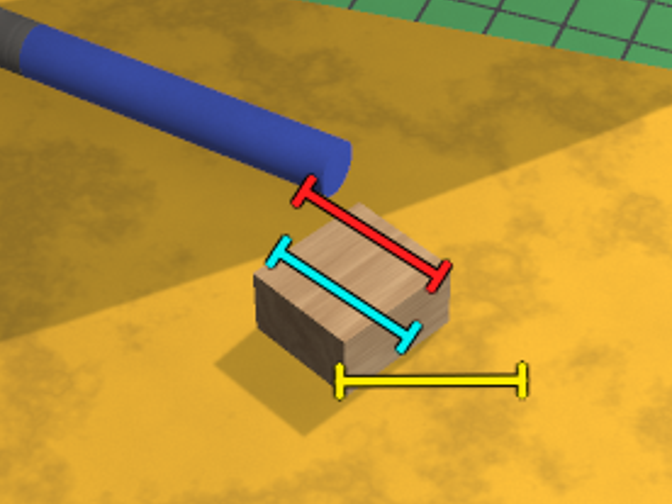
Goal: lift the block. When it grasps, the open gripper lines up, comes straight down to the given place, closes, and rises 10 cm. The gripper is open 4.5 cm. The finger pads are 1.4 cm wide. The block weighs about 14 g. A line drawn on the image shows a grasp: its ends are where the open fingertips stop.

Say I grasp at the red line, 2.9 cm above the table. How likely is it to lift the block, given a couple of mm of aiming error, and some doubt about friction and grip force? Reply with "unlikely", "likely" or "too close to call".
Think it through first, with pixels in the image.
Open fingertips: (304, 191) and (438, 276)
Way in: clear.
Between the pads: nothing. They close 0.9 cm short of it.
Answer: unlikely
